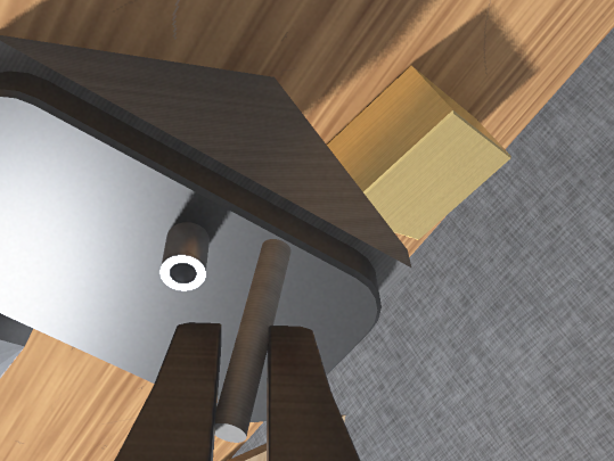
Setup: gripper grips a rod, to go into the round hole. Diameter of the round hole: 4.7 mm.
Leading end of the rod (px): (276, 248)
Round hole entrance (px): (182, 273)
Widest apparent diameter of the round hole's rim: 28 px
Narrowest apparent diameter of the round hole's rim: 21 px
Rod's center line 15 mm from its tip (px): (253, 337)
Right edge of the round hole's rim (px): (196, 274)
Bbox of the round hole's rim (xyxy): [169, 262, 196, 284]
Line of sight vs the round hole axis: 42°
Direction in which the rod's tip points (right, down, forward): [0.22, -0.61, 0.76]
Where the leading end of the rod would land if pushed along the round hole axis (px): (276, 213)

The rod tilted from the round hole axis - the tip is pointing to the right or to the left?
Right

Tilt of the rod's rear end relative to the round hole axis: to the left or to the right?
Left

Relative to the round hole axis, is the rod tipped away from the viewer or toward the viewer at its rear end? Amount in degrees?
13° away

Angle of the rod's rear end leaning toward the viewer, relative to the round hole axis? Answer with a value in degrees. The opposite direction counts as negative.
-13

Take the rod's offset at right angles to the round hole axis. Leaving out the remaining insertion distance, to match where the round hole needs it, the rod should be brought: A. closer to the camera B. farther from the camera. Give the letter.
B

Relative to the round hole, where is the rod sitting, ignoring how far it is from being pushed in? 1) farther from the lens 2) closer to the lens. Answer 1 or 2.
2

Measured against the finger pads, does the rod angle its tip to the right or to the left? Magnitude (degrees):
12° right

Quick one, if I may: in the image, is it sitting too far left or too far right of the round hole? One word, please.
right

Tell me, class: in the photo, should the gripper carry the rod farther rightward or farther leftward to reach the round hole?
It should carry it farther leftward.
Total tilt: 17°
